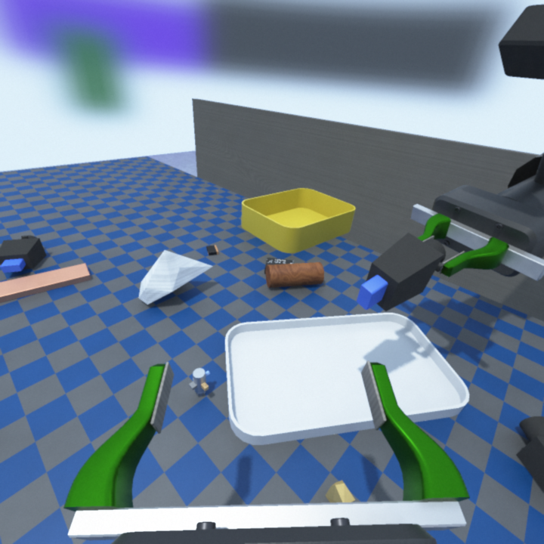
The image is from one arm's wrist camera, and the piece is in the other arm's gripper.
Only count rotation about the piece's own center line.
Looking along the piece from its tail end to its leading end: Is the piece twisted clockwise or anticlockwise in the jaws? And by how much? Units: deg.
9° anticlockwise
